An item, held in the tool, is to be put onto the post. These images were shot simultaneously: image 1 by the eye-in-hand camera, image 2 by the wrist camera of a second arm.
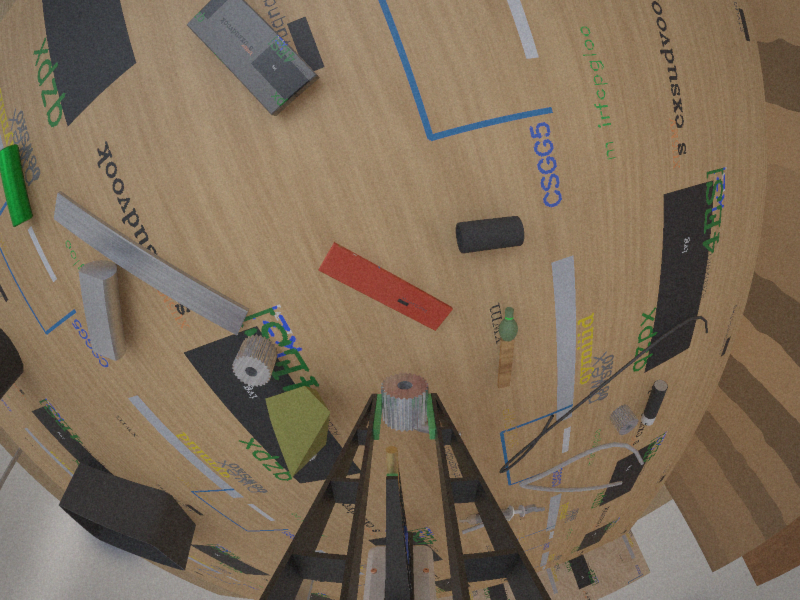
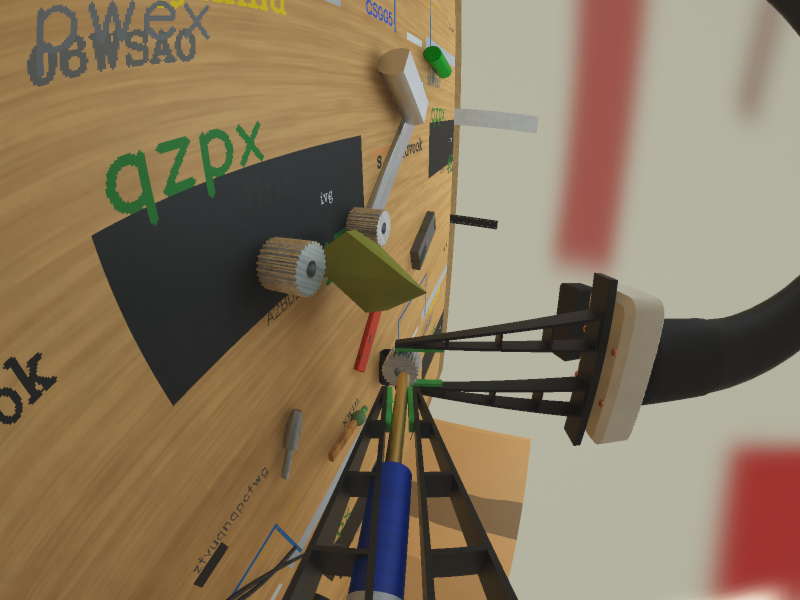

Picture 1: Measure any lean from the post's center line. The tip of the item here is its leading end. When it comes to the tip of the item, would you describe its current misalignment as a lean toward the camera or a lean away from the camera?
Away
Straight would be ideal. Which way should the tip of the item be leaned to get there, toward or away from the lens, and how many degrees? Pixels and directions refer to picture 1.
Toward the lens, 6°
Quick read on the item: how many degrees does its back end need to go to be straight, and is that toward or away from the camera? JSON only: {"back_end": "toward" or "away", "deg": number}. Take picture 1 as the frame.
{"back_end": "away", "deg": 6}
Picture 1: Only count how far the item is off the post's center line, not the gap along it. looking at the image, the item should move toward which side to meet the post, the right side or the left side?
the left side
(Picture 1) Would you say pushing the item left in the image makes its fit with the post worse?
No
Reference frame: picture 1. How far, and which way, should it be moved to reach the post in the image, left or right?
7.0 mm left
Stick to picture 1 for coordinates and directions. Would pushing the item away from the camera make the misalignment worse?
Yes
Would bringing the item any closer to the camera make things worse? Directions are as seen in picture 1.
No
